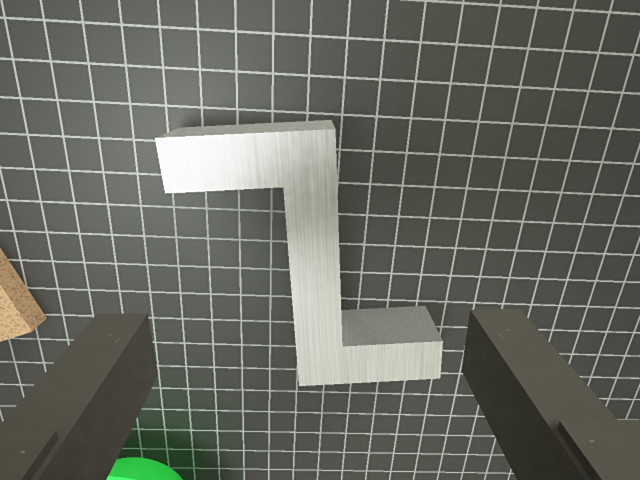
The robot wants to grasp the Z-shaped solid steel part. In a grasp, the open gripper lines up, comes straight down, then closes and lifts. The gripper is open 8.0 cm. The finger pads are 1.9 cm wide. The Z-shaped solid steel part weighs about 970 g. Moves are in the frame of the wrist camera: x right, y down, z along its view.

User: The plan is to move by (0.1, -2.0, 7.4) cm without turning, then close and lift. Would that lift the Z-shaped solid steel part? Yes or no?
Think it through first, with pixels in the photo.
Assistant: Open fingertips: (223, 254) and (408, 253)
Their height above the table: 1.8 cm
Way in: clear.
The fingers overlap it by 1.2 cm from their tips.
Width at the pads: 2.0 cm
Once gripped, the pads press on it head-on.
Weight: about 970 g
Center of mass: (314, 257), 0.3 cm horizontally from the middle of where it's gripped
The pads can hold that.
Answer: Yes

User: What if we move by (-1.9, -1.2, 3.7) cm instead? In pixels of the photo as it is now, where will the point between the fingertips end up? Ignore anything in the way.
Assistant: (257, 281)

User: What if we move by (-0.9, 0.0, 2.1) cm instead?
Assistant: (282, 324)
